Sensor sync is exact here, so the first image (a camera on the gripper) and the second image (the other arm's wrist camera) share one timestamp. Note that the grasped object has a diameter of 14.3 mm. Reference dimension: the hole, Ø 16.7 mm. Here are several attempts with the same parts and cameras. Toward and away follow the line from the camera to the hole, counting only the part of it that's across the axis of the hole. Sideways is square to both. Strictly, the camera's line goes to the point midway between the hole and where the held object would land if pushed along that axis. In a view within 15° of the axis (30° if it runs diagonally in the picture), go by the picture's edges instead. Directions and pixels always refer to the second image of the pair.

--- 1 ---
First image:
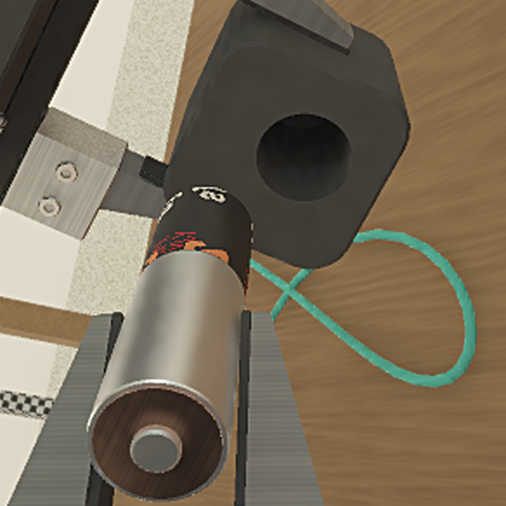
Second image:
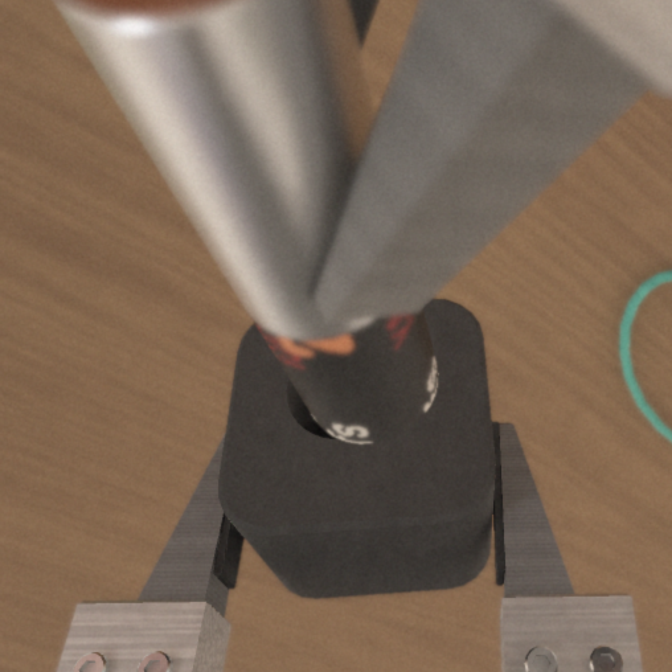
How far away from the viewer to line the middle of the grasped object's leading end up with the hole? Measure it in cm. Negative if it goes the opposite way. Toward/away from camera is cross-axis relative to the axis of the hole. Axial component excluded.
1.44
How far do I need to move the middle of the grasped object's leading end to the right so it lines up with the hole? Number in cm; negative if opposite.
-0.34
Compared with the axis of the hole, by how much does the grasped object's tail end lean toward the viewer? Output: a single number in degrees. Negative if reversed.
0.6
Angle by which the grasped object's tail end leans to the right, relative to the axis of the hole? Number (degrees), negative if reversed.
-4.5
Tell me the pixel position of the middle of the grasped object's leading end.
[372, 381]
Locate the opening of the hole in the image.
[344, 385]
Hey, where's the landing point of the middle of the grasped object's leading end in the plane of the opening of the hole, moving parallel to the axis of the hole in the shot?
[393, 468]

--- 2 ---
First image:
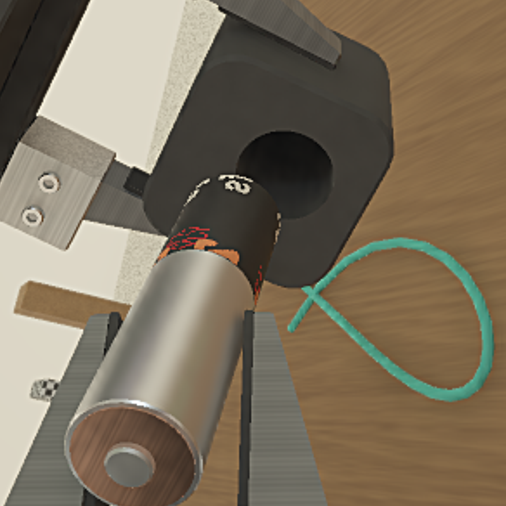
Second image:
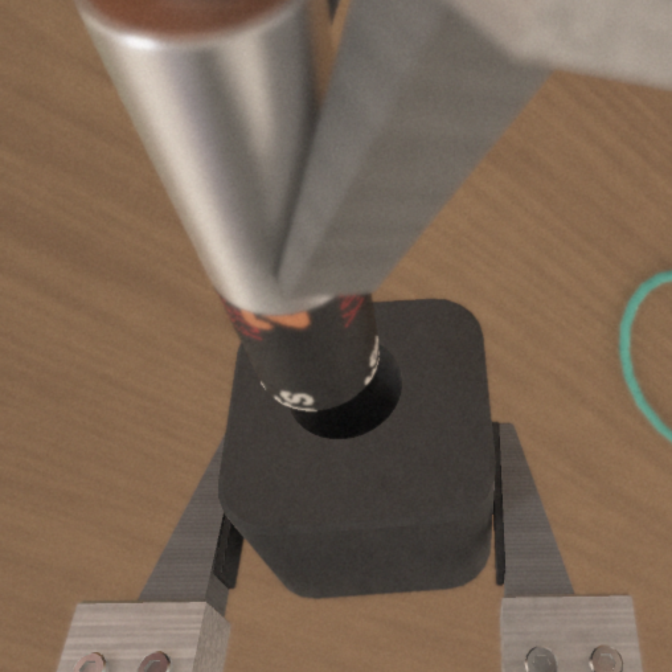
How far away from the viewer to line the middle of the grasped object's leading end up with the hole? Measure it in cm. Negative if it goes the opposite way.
0.64
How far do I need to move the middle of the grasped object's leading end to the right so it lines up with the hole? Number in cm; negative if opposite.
0.19
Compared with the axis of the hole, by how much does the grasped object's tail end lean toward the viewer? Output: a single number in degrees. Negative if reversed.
4.2
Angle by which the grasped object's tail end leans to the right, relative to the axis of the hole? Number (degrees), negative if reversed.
0.8
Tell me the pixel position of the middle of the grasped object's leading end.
[318, 354]
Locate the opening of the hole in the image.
[344, 385]
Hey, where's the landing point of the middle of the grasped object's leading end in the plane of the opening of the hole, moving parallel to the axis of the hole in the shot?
[343, 428]

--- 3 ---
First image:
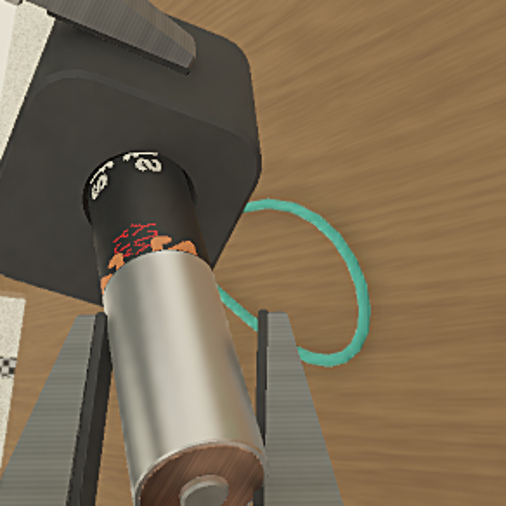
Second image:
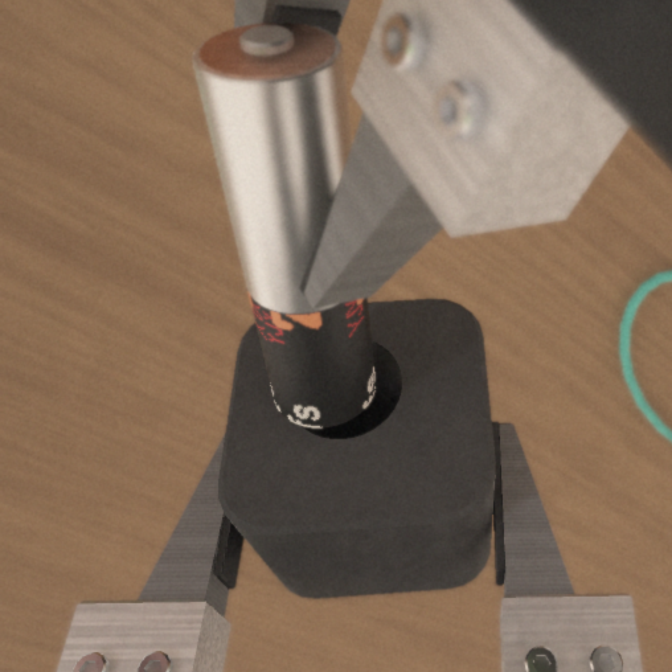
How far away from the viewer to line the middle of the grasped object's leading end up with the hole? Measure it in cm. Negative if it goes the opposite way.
0.04
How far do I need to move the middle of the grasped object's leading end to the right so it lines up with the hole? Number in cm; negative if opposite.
0.27
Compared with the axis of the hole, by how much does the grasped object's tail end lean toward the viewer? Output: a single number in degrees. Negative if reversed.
-11.2
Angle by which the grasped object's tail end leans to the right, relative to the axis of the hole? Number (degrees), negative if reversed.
6.1
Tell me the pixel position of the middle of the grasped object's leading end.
[325, 389]
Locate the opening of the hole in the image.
[344, 385]
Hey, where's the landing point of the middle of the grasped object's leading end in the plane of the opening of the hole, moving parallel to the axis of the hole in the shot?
[327, 394]

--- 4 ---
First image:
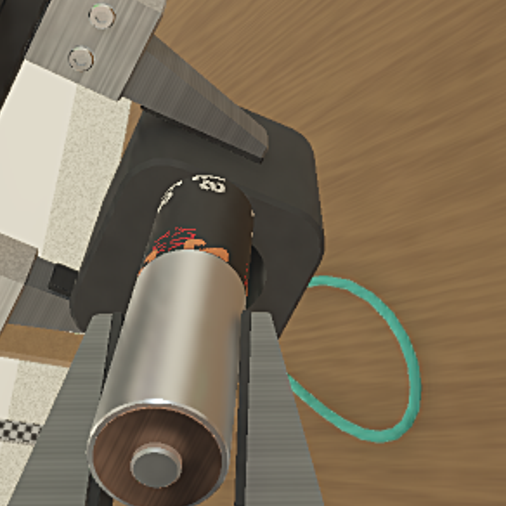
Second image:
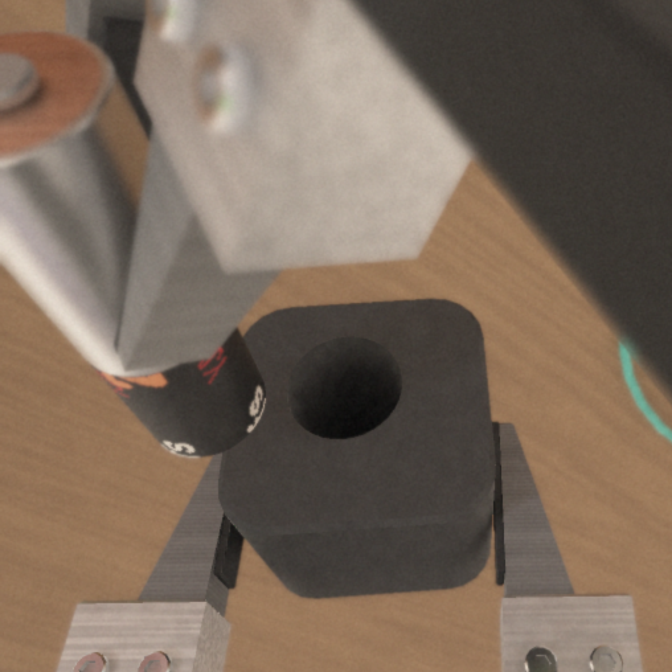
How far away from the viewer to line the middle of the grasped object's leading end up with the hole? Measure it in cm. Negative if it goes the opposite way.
0.03
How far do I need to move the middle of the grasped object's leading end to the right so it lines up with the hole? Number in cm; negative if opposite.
1.69
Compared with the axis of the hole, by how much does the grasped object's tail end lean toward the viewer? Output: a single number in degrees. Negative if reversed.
2.4
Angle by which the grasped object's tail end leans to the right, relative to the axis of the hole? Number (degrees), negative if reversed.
0.2
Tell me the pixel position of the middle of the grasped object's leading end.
[208, 404]
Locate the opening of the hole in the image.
[344, 385]
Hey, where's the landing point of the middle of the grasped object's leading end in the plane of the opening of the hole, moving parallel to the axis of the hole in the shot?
[232, 441]

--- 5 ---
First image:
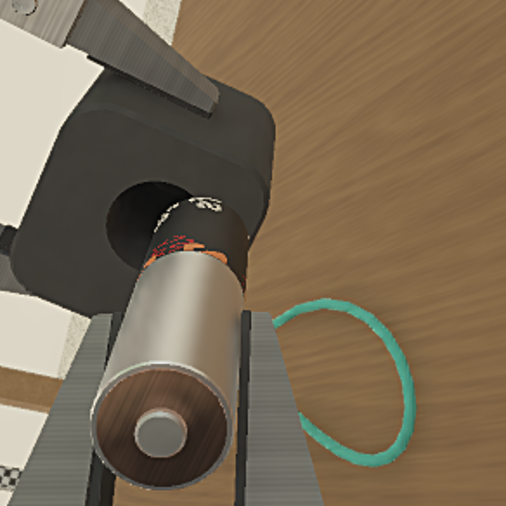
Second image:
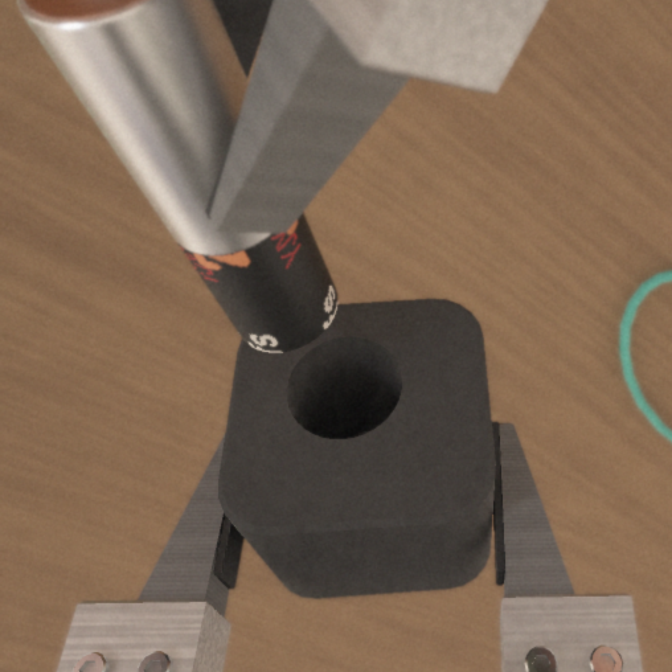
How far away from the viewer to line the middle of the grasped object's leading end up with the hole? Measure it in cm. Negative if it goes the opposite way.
-0.80
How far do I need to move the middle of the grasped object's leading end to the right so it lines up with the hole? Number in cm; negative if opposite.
0.40
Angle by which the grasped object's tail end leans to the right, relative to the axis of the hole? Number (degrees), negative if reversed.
-5.1
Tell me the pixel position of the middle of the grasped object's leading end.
[287, 308]
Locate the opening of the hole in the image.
[344, 385]
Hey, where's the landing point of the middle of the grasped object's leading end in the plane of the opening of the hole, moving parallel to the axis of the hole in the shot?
[303, 351]
